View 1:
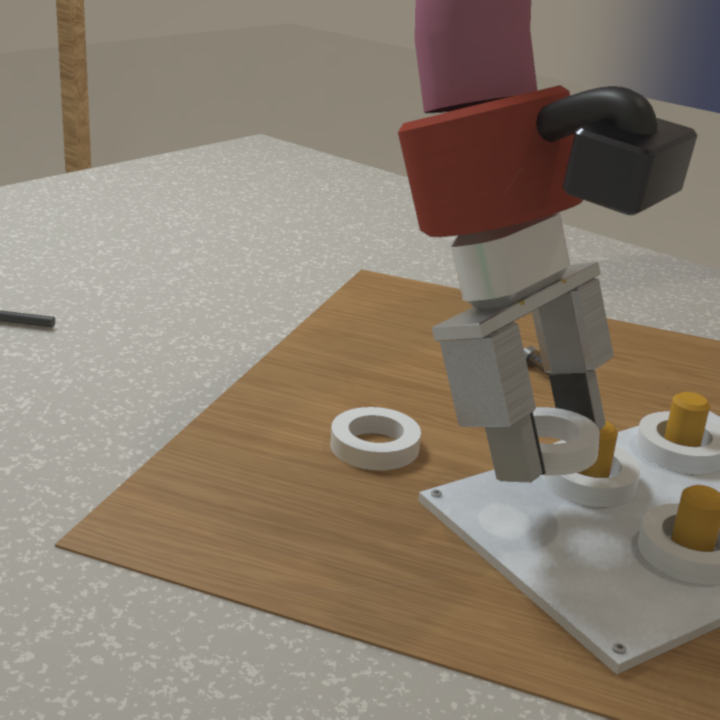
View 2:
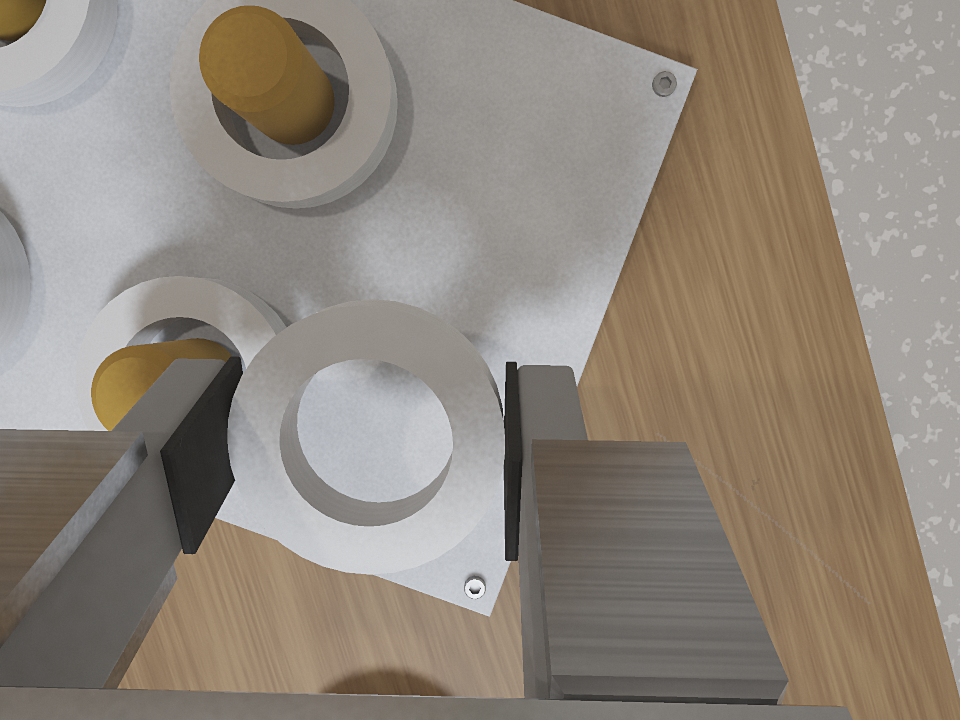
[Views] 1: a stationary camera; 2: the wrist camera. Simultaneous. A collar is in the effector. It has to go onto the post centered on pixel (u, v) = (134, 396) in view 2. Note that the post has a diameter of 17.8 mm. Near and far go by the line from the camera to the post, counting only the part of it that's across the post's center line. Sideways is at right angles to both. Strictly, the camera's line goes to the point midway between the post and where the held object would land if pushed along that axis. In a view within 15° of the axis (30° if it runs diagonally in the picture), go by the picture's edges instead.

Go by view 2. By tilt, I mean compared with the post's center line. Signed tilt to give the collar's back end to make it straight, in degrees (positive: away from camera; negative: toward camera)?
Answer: -2°
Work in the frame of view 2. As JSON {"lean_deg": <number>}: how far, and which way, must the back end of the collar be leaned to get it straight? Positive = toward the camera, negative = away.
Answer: {"lean_deg": 2}
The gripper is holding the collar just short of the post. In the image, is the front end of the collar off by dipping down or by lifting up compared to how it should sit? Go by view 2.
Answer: up
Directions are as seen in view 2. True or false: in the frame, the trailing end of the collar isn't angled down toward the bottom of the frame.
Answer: False
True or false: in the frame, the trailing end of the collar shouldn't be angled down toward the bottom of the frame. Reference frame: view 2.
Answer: True
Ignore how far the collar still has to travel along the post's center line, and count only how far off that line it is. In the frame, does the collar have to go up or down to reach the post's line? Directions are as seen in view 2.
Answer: It has to go up in the frame.
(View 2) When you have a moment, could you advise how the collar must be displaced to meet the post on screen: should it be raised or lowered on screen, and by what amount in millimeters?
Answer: Raised, 22 mm
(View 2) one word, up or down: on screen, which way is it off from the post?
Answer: down
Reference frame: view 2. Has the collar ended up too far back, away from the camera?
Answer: No
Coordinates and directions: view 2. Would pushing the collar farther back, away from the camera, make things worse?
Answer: No
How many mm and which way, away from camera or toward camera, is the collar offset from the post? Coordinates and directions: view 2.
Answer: 37 mm toward the camera.
